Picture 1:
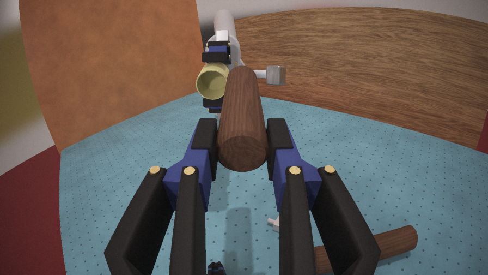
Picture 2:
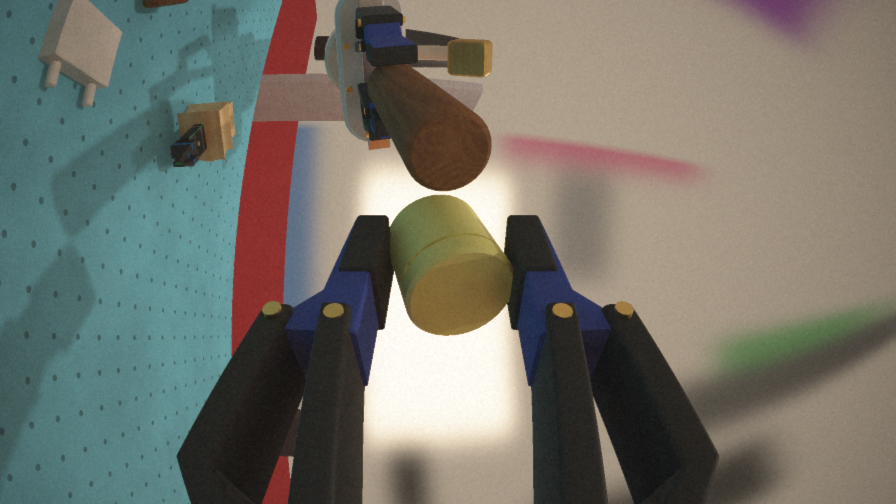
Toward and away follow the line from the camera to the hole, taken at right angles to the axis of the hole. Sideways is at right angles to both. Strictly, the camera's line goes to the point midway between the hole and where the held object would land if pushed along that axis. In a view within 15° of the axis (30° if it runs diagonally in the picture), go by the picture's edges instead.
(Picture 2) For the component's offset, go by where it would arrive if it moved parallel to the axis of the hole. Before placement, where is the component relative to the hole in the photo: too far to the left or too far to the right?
It's too far to the right.
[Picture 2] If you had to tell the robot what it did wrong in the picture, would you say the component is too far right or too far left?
I'd say it's too far right.
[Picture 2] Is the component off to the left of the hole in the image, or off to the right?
It's off to the right.
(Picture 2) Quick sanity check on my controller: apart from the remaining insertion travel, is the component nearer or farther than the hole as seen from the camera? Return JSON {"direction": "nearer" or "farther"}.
{"direction": "nearer"}
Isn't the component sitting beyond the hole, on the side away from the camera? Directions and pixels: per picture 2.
No
